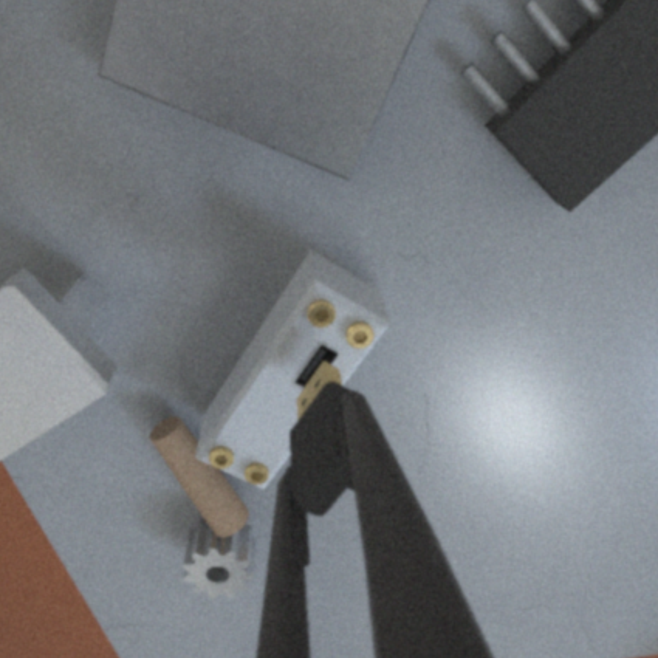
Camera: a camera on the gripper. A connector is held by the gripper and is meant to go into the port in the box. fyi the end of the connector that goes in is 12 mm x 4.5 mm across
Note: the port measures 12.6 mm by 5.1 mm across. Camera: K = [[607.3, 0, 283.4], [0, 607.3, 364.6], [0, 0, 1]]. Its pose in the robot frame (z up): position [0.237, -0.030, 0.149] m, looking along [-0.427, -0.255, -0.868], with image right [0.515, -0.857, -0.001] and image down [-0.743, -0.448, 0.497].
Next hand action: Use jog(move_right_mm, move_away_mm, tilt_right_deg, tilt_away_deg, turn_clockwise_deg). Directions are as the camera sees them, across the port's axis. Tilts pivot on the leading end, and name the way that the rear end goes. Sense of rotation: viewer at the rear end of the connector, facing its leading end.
jog(0.0, 0.0, -1, 0, 0)
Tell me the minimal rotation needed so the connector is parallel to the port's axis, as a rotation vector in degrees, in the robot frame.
[0, 0, 0]
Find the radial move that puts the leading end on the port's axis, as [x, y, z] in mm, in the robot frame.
[0.0, 0.0, 0.0]
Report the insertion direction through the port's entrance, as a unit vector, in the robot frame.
[0.00, 0.00, -1.00]
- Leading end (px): [317, 384]
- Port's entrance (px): [316, 368]
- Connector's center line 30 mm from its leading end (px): [326, 467]
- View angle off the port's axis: 30°
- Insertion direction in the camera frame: [0.00, -0.50, 0.87]
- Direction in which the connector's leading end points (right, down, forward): [-0.01, -0.49, 0.87]
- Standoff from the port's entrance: 7.3 mm
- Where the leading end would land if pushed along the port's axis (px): [316, 368]
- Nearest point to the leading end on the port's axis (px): [317, 384]
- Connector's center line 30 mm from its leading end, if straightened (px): [325, 467]
